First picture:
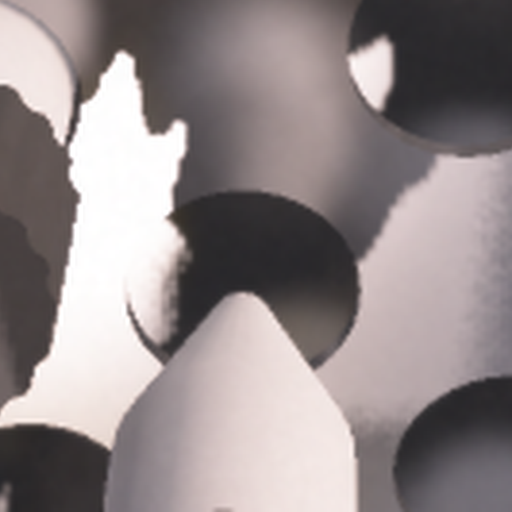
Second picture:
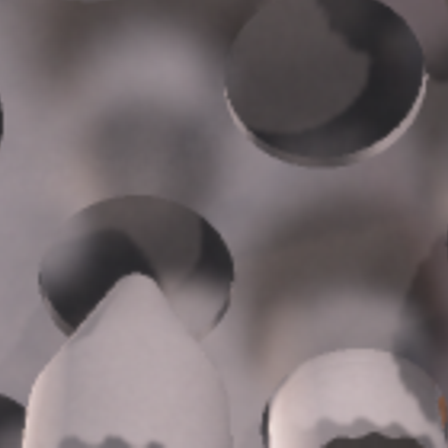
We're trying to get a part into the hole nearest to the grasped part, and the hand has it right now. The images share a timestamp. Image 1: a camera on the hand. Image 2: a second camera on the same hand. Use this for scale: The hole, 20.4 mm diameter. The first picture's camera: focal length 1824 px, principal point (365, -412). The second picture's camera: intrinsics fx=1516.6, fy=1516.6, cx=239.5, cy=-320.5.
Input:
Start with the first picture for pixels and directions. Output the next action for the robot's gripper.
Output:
It's lined up and straight, so push it straight in.
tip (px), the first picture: (241, 316)
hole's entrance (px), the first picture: (243, 292)
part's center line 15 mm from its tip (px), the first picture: (234, 444)
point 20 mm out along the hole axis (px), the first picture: (233, 463)
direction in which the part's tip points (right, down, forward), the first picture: [-0.03, -0.28, 0.96]
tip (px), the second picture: (136, 293)
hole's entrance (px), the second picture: (136, 279)
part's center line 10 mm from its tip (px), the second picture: (132, 362)
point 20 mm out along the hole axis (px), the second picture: (128, 423)
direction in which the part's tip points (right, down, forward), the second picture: [-0.03, -0.28, 0.96]
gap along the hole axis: 0.0026 m
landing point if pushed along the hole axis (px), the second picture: (137, 276)
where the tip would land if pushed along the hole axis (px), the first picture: (242, 296)
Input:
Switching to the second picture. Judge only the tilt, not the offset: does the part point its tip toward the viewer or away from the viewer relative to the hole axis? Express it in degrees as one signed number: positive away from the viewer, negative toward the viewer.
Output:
0
